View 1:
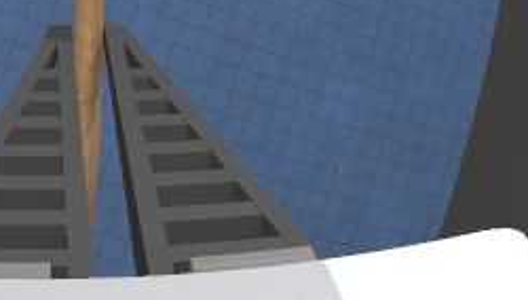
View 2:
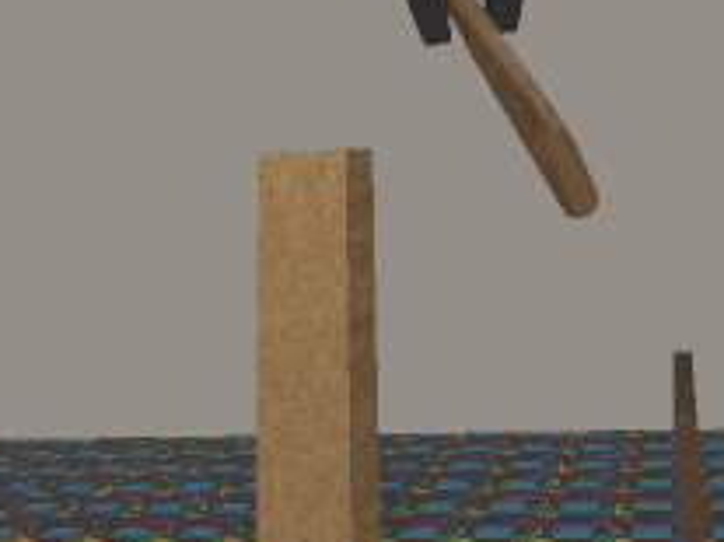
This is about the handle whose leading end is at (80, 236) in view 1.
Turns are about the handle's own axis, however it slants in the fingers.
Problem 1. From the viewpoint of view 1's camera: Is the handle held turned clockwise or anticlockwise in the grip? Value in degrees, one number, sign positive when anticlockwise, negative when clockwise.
-19

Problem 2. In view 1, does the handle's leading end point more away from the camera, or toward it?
away

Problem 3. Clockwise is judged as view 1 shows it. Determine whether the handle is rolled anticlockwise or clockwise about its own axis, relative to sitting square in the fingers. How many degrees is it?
clockwise, 19°
